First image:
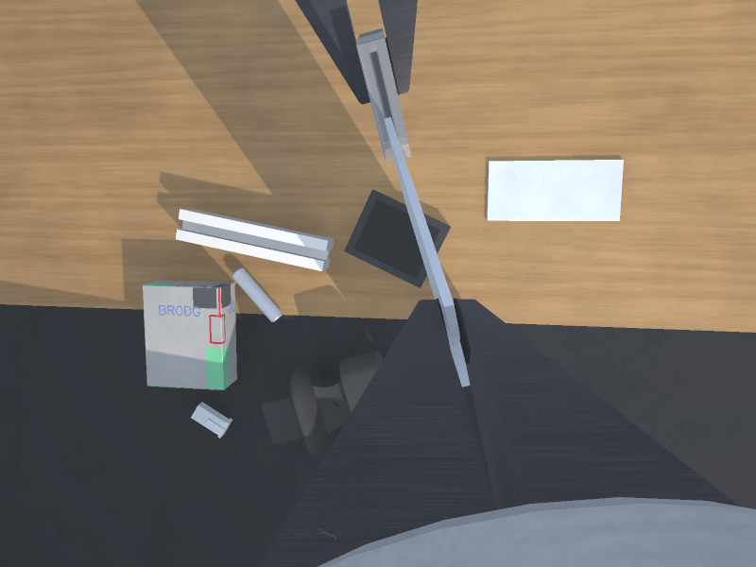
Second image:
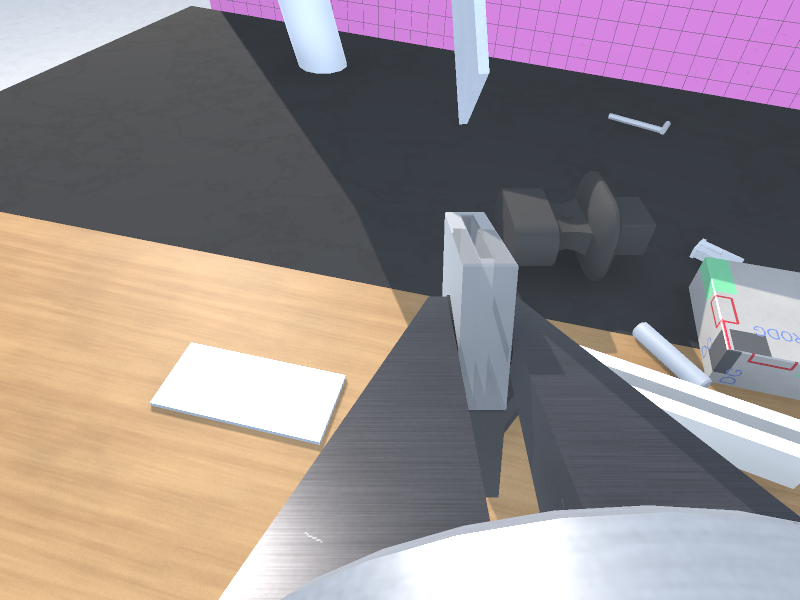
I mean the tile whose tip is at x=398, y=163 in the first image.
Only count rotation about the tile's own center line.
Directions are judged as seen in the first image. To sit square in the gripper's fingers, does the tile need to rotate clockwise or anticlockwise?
Clockwise
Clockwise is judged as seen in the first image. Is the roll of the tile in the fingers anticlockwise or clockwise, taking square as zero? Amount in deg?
Anticlockwise, 13°
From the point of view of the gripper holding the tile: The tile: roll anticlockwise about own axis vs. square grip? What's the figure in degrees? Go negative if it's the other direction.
13
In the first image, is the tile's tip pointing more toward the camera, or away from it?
Away
